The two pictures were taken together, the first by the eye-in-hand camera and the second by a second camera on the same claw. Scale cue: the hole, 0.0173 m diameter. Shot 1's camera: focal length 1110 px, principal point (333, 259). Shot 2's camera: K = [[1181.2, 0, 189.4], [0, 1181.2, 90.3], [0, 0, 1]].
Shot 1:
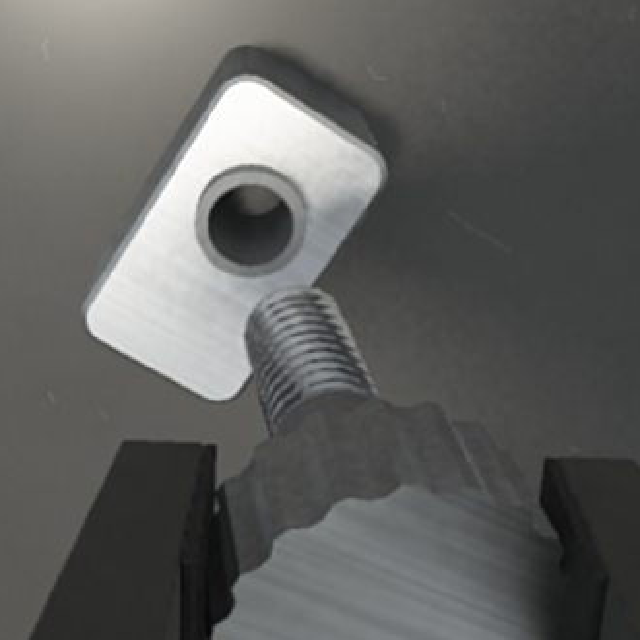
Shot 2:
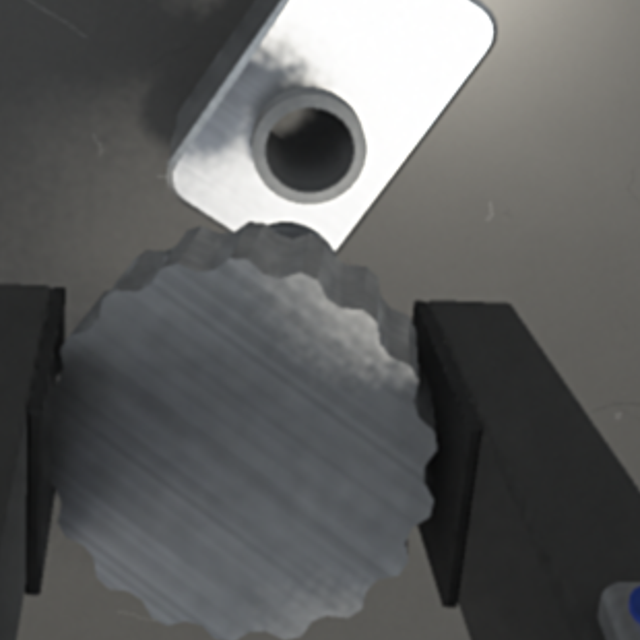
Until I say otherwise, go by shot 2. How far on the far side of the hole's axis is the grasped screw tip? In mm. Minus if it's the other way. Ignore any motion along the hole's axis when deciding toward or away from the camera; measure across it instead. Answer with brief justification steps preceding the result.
Shot 2: tip at (287, 270), hole at (309, 150)
Shot 1: tip at (294, 329), hole at (250, 225)
Let g be the gap along the axis, d the offset away from shot 2's camera, and s the offset to the right in shot 2
s ≈ -6.8 mm
In shot 2 it looks 16.7 mm out along the axis: 0.3 g + 0.95 d + 0.05 s = 16.7
In shot 1 it looks 15.8 mm out along the axis: 0.31 g - 0.93 d + 0.18 s = 15.8
Solving: g = 55.8 mm, d = 0.3 mm
Final answer: 0.3
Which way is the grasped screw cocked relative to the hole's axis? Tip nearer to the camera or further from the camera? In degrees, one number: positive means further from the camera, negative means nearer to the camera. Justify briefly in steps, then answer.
Tip at (287, 270)
50 mm back along its center line: (247, 402)
If it were straight, that would be at (308, 456)
The difference has a component of 58.4 px nearer to the camera
At about 8.48 px/mm, that's 58.4 / 8.48 = 6.9 mm
Its back end leans asin(6.9 / 50) = 8° that way, so its tip points further from the camera
Final answer: 8
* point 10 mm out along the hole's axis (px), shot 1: (250, 242)
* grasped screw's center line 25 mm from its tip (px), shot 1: (326, 423)
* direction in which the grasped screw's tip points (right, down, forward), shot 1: [-0.20, -0.44, 0.87]
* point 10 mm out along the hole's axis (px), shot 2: (313, 166)
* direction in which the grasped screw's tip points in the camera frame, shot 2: [0.17, -0.13, 0.98]
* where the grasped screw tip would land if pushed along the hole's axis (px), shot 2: (275, 157)
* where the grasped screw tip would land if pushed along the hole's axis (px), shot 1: (284, 218)
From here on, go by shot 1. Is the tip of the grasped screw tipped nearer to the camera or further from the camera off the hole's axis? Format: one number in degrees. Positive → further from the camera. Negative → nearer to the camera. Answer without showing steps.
-7
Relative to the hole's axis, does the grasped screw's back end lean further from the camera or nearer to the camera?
further
